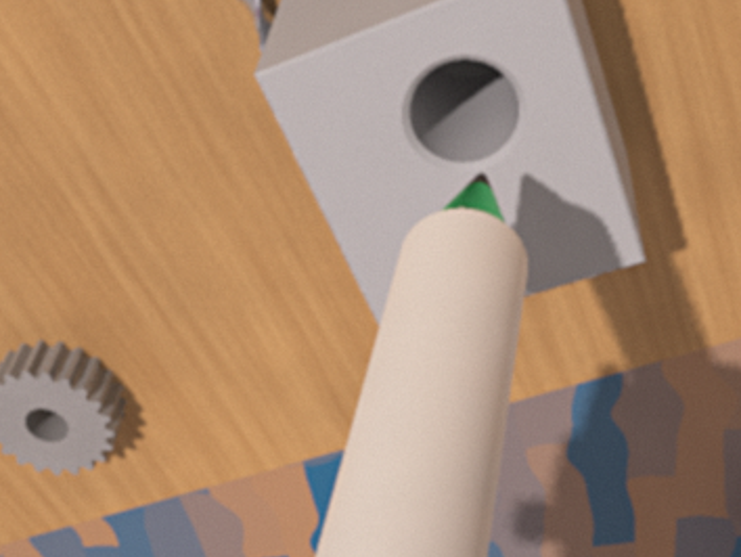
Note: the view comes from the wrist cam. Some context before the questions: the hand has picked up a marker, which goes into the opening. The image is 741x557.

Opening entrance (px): (463, 115)
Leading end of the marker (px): (481, 177)
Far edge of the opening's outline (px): (462, 166)
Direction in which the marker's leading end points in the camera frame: [0.19, -0.70, 0.69]
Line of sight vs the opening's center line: 25°
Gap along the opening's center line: 16.8 mm
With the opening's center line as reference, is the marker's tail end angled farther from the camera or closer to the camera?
Farther
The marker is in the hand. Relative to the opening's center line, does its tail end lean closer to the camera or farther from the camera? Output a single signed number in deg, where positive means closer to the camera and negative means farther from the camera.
-2
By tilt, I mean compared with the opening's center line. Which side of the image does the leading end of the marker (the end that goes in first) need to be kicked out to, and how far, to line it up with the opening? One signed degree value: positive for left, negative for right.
6°
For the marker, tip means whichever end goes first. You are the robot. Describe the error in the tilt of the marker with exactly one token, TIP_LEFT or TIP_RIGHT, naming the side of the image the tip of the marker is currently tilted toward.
TIP_RIGHT
